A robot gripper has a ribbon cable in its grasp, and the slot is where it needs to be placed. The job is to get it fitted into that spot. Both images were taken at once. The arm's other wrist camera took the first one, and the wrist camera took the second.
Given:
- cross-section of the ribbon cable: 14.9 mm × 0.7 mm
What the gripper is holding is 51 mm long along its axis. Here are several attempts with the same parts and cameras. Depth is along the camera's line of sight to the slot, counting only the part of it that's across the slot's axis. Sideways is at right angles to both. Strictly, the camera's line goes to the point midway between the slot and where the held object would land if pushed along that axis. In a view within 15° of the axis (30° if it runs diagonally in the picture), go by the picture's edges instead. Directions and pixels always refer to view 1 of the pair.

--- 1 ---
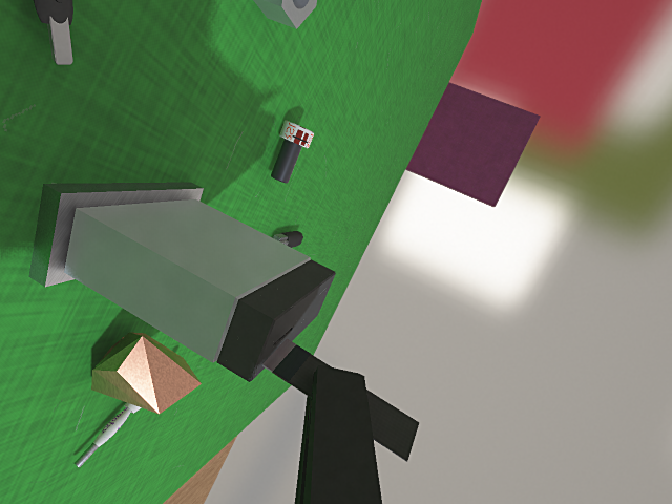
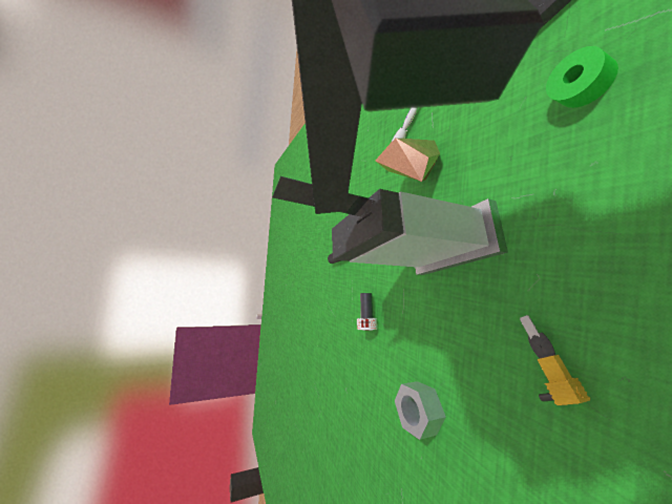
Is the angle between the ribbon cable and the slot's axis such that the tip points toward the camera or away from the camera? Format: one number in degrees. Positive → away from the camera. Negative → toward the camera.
1

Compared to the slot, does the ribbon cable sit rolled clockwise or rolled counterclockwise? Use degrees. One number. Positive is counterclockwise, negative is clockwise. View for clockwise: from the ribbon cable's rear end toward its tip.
13

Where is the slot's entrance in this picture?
x=283, y=336

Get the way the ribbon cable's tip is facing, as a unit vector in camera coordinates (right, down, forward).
[-0.85, -0.47, 0.22]

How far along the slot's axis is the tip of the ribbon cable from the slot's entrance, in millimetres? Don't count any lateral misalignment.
0.5 mm

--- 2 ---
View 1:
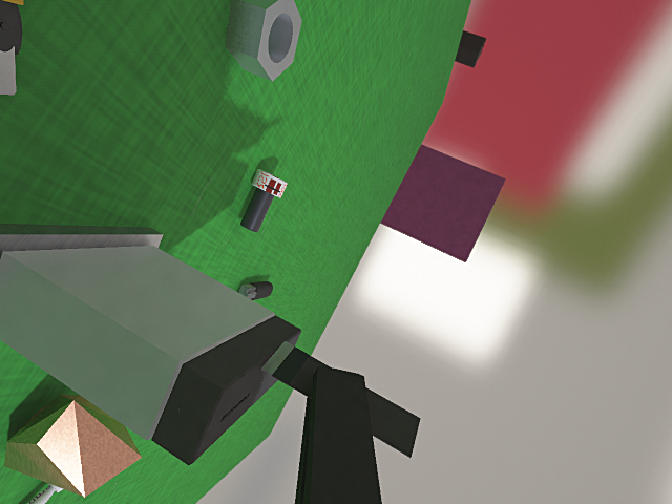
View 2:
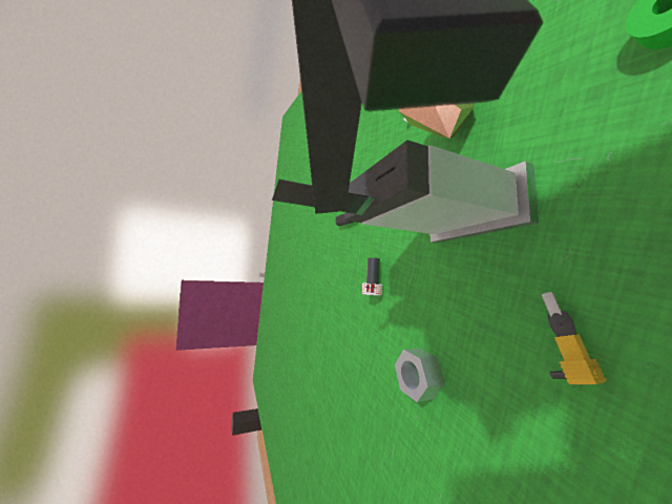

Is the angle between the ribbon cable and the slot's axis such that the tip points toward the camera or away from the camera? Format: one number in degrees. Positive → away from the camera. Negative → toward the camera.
0

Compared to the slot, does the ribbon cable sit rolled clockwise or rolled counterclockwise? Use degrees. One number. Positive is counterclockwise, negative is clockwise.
21

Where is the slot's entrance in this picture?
x=236, y=406

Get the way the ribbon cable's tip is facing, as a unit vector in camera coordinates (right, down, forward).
[-0.88, -0.44, 0.20]

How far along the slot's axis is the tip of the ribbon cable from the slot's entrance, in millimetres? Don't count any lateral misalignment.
0.1 mm

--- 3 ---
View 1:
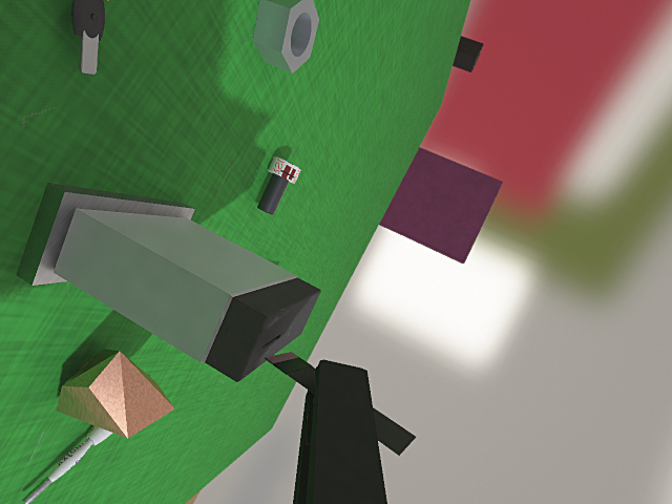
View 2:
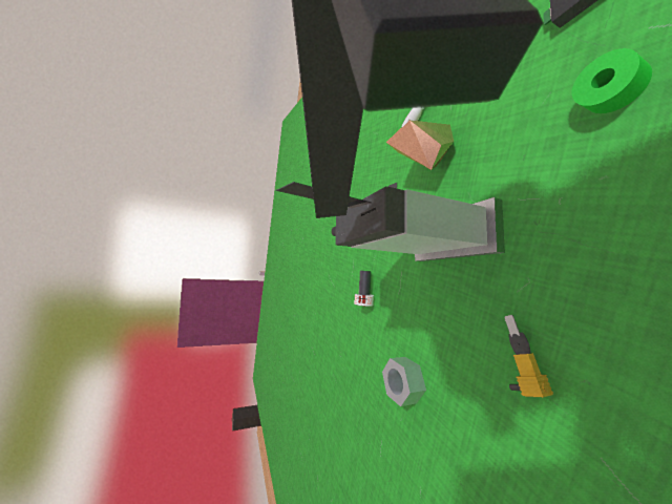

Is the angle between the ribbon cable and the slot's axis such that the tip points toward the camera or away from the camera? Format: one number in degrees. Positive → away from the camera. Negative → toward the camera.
17

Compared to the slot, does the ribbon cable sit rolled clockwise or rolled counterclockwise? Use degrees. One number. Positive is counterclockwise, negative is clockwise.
-1

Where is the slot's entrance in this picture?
x=271, y=341

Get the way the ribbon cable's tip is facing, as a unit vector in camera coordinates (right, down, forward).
[-0.79, -0.37, 0.49]

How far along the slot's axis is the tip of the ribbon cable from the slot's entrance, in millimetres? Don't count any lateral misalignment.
4.0 mm

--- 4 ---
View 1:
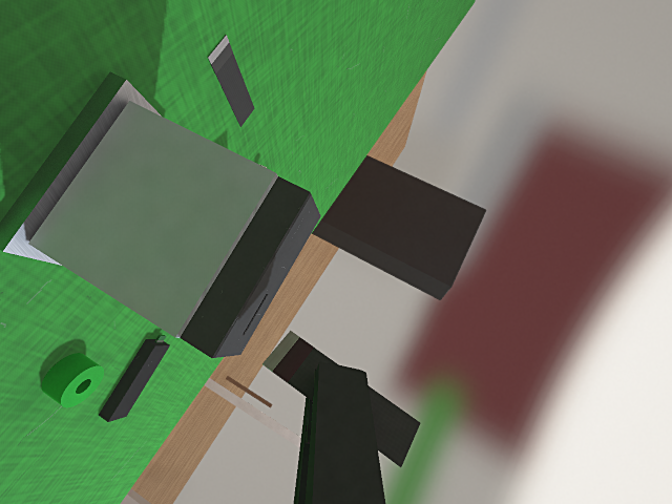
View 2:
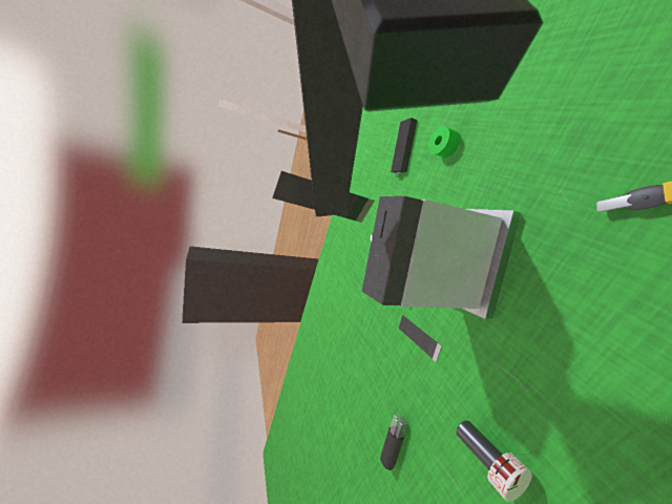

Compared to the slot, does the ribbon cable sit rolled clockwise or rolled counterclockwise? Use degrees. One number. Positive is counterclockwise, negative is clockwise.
-33

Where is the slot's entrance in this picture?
x=255, y=314

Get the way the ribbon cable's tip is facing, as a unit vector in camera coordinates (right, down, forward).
[-0.83, -0.53, 0.20]

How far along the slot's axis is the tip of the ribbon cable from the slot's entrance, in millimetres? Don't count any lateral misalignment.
12.4 mm

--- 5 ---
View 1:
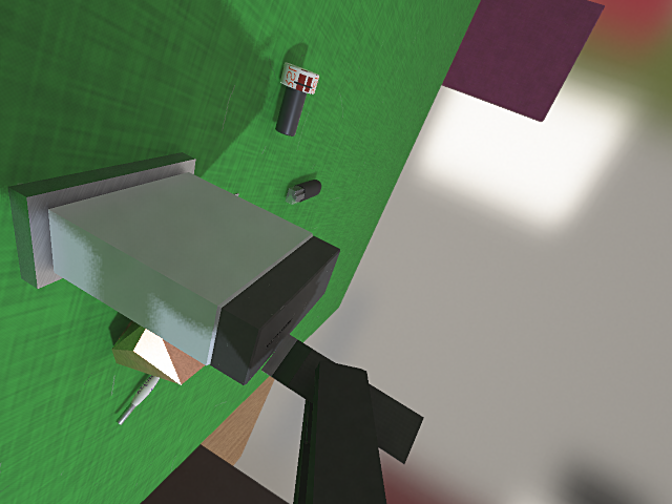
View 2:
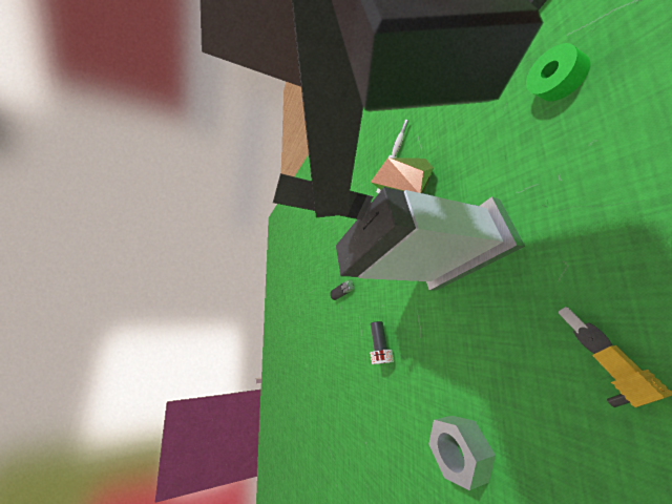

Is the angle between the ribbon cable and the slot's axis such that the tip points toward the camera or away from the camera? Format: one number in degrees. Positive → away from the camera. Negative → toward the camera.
2

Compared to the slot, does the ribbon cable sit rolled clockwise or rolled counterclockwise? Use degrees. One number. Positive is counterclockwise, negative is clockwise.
25

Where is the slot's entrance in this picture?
x=279, y=333

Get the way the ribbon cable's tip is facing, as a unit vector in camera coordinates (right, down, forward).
[-0.86, -0.46, 0.24]

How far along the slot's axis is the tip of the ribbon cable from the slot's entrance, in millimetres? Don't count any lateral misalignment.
0.5 mm
